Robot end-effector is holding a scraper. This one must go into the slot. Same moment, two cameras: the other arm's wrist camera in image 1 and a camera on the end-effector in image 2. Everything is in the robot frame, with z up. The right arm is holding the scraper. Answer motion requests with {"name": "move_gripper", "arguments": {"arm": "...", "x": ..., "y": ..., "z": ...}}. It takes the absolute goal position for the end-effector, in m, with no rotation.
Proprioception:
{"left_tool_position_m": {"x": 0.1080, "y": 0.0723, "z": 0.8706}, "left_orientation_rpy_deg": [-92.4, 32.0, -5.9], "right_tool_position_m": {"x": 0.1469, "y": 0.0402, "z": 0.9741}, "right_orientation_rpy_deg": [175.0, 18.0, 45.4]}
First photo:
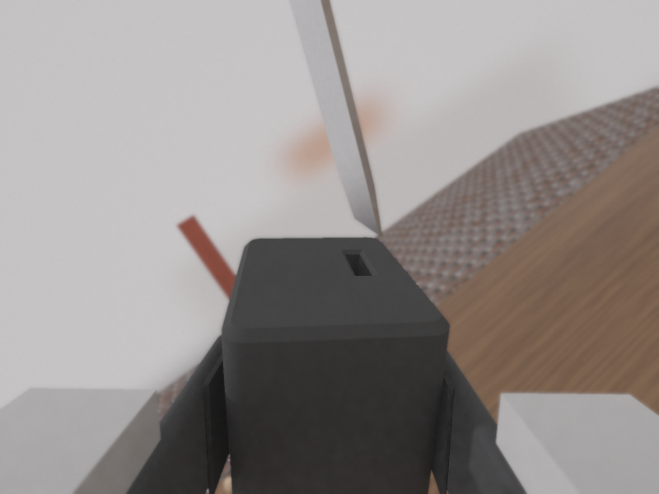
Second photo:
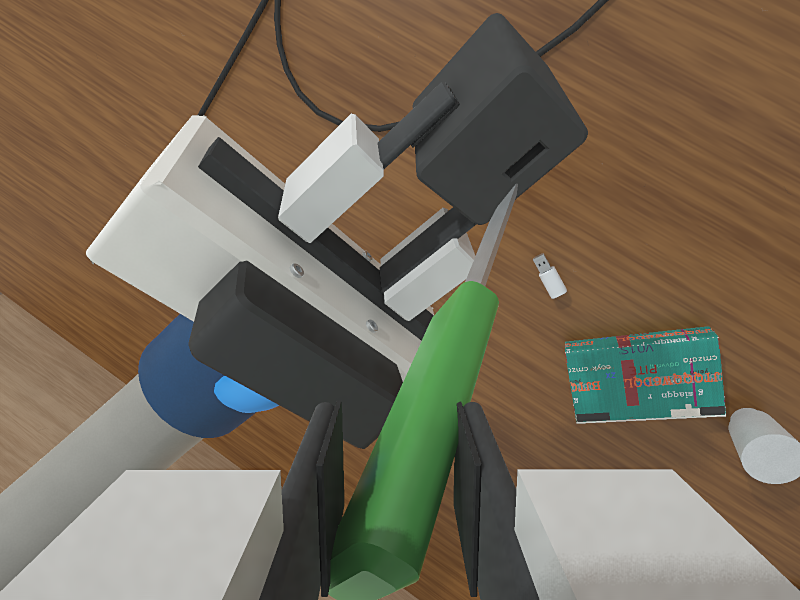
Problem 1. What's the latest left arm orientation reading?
[-92.4, 32.0, -5.9]
